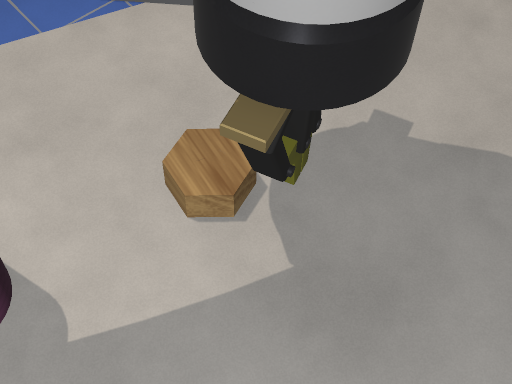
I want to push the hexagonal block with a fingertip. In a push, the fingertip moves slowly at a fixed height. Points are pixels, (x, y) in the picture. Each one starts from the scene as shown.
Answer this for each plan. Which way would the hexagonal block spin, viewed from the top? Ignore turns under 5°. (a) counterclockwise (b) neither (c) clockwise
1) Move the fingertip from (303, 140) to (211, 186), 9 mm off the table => c
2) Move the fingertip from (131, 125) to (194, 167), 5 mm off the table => b
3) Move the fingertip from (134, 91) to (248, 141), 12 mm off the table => c
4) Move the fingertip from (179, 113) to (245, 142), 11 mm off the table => c
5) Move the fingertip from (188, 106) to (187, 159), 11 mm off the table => a
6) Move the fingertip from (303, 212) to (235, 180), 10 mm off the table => b
